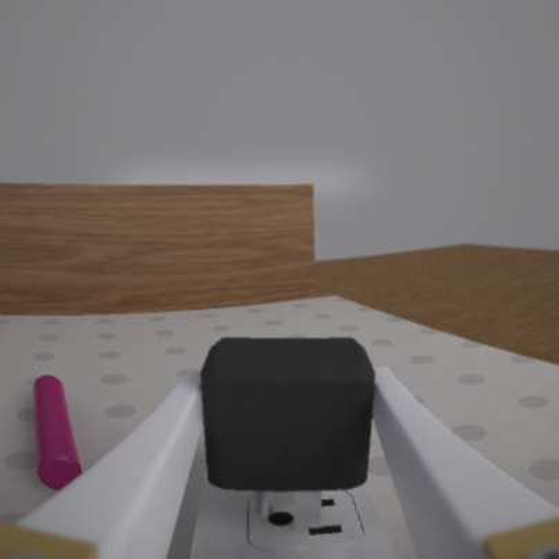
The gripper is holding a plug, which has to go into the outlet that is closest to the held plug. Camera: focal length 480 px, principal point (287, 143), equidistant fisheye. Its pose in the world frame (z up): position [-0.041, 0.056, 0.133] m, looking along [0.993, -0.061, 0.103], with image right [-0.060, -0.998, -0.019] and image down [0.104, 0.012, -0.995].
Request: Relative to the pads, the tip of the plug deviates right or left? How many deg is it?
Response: 1° left
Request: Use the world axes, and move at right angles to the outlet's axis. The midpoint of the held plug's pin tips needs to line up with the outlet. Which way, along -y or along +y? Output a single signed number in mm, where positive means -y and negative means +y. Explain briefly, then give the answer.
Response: Move right ≈ 4.2 mm, along [-0.06, -1.00, 0.00]
Move farther from the camera ≈ -0.1 mm, along [1.00, -0.06, 0.00]
y: 4.2 × -1.0 + -0.1 × -0.06 = -4.2 mm
So: +4.2
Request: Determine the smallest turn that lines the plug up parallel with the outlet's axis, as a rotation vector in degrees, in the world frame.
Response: [-1, 4, 0]
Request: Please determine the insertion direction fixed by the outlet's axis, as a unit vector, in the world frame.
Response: [0.00, 0.00, -1.00]
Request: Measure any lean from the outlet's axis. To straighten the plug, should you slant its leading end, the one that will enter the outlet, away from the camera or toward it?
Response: toward
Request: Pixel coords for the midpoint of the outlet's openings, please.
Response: (302, 517)
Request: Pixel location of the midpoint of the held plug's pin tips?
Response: (286, 512)
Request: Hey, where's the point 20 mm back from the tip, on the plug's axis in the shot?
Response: (287, 456)
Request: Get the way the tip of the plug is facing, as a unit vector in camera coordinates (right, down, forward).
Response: [0.00, 1.00, -0.04]
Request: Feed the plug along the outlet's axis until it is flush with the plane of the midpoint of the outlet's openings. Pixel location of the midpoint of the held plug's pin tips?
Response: (287, 517)
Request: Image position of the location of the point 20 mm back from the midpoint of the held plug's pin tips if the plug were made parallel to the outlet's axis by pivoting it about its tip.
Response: (285, 453)
